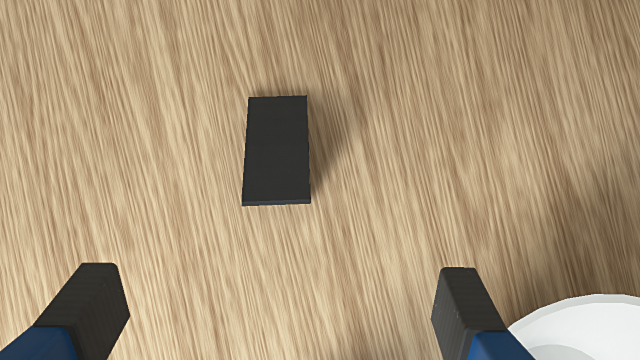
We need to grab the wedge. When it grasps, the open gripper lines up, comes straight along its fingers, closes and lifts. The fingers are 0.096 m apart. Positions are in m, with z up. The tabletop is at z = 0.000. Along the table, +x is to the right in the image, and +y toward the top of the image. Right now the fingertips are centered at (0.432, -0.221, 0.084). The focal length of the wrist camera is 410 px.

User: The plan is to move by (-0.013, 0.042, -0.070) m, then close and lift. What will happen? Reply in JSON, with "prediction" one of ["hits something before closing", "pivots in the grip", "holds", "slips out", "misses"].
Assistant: {"prediction": "holds"}
